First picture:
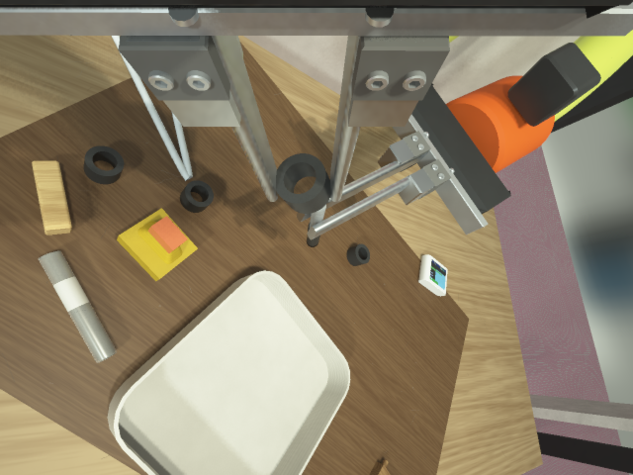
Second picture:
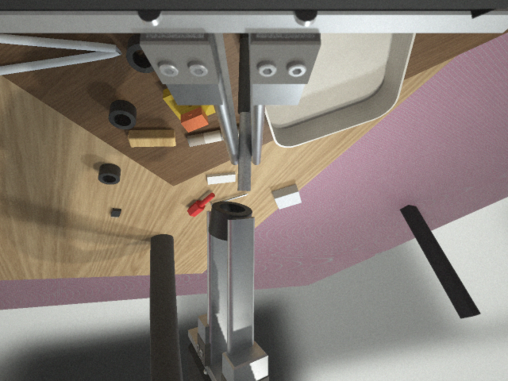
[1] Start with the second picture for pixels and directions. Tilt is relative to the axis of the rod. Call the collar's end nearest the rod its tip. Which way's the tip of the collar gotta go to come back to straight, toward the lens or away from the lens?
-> Away

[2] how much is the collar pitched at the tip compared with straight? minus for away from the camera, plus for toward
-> +14°

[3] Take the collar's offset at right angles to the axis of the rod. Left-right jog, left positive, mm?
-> -7.3 mm

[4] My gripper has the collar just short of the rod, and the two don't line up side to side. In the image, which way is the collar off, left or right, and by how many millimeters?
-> Left, 7.3 mm

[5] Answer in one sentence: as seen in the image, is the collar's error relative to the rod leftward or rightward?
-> Its error is leftward.

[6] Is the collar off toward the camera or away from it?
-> away

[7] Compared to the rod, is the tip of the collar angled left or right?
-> Right.

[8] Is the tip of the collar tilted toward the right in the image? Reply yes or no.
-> yes
